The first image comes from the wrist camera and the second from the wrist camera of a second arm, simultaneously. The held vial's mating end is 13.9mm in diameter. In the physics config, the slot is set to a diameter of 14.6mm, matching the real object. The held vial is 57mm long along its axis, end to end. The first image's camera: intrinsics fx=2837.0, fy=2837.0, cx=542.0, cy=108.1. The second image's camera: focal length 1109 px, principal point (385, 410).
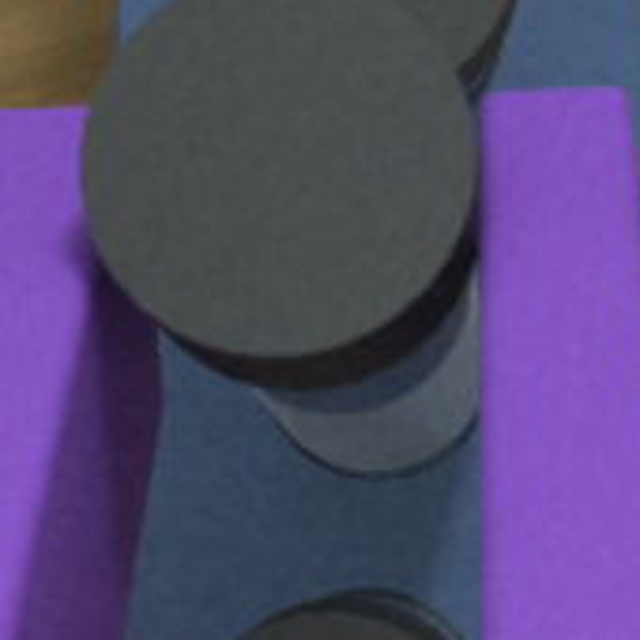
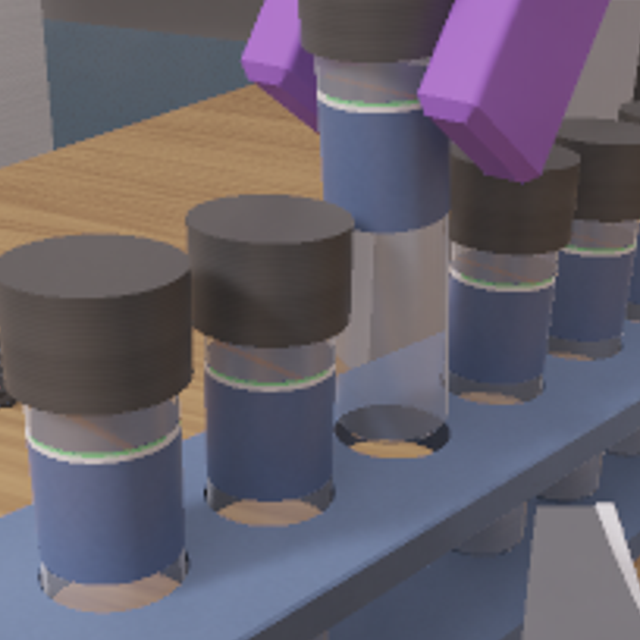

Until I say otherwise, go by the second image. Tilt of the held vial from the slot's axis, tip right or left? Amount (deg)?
Right, 4°
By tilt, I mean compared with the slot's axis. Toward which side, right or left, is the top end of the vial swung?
left
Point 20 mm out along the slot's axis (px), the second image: (401, 279)
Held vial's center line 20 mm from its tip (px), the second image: (388, 271)
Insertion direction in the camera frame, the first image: [0.00, 0.10, 1.00]
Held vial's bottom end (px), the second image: (392, 416)
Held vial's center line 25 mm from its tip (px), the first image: (341, 289)
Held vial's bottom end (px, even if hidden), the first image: (376, 360)
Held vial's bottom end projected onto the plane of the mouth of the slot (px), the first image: (378, 360)
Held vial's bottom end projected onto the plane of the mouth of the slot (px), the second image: (392, 430)
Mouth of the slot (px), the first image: (378, 361)
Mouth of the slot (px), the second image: (392, 430)
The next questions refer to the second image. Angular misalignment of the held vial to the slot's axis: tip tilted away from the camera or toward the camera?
Away
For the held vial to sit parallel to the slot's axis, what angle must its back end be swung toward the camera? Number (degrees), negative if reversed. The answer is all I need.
-7
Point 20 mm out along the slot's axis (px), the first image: (357, 358)
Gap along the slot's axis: 2.0 mm
